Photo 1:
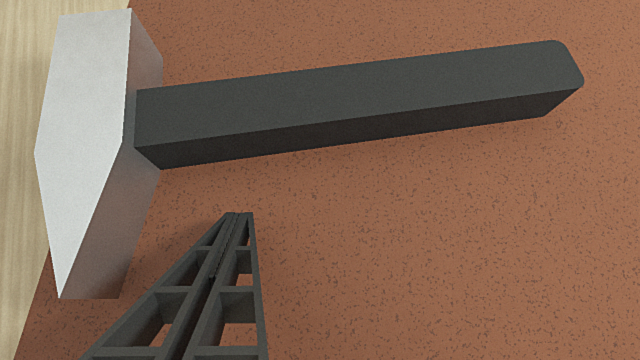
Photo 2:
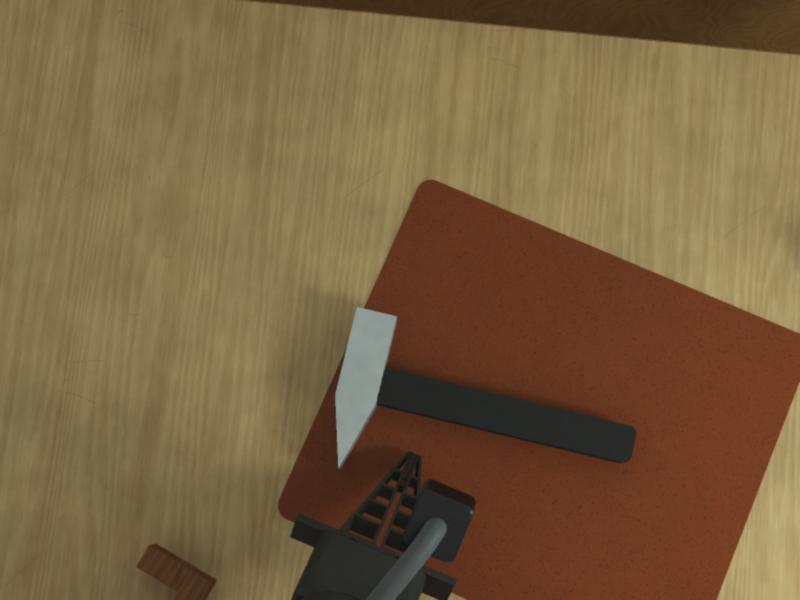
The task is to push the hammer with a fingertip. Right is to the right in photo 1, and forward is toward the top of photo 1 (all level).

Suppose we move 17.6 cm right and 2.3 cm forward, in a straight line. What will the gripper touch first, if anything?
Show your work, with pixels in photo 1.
Path of the gripper's tip: (240, 220) to (636, 172)
Height above the table: 0.8 cm to 0.8 cm
Nothing is in the way.
Answer: Nothing
